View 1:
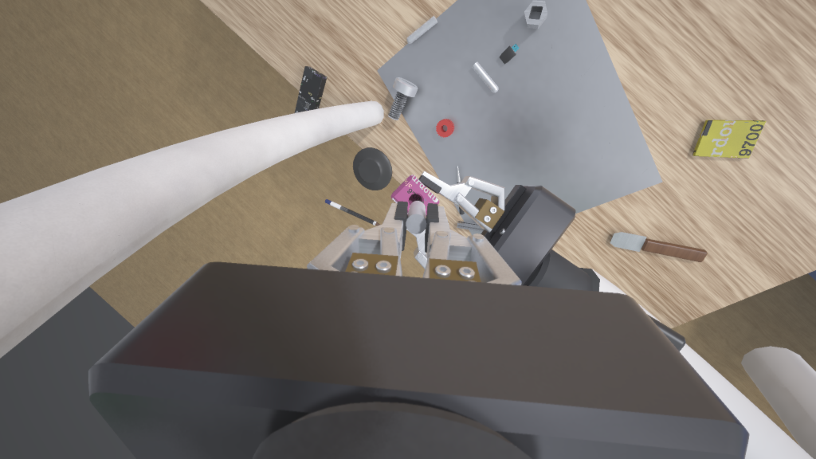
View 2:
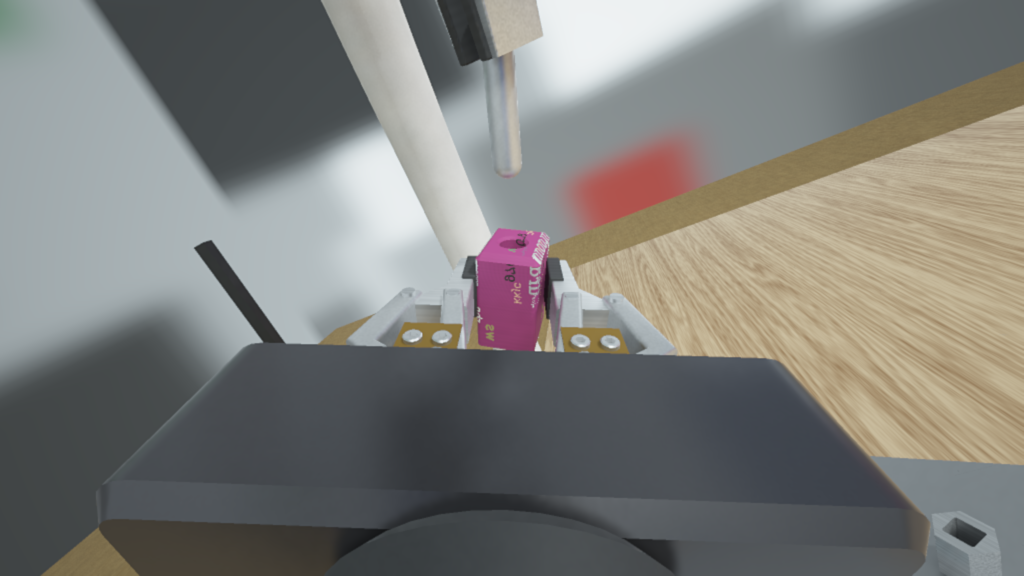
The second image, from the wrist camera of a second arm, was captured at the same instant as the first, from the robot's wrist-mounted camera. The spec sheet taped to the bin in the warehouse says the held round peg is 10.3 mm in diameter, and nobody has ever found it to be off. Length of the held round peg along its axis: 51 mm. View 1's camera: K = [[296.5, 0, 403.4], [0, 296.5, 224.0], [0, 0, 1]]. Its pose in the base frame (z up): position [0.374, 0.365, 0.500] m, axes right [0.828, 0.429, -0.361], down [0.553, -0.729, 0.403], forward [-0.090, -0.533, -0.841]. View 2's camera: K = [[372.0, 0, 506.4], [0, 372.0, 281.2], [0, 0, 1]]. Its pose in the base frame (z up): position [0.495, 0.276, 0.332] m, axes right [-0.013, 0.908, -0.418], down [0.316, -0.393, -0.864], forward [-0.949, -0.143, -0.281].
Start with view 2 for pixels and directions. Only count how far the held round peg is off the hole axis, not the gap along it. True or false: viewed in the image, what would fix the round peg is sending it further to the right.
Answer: True
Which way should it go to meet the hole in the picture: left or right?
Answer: Right
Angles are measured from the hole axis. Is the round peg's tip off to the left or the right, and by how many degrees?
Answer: The right, 6°
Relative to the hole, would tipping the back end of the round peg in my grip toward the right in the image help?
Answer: Yes
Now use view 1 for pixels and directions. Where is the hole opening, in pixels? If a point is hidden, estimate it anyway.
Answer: (415, 201)
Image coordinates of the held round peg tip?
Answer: (417, 207)
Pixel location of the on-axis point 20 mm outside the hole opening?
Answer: (417, 203)
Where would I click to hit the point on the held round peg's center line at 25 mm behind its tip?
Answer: (416, 214)
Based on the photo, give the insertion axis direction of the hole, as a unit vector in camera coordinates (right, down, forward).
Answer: [-0.02, -0.15, 0.99]
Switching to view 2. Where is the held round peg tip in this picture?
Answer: (508, 178)
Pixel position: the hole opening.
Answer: (512, 242)
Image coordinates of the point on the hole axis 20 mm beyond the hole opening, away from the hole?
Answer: (514, 191)
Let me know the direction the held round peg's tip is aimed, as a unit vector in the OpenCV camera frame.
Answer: [0.09, 0.88, 0.46]
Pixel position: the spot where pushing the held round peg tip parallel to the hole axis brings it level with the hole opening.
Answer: (507, 243)
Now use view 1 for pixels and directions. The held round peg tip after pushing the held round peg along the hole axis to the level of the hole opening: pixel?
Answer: (415, 204)
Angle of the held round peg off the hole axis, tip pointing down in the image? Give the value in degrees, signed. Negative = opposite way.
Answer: -4
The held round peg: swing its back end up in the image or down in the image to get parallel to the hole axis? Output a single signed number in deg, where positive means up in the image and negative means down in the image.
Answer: 4
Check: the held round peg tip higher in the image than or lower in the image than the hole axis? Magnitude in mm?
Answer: 2.4 mm lower
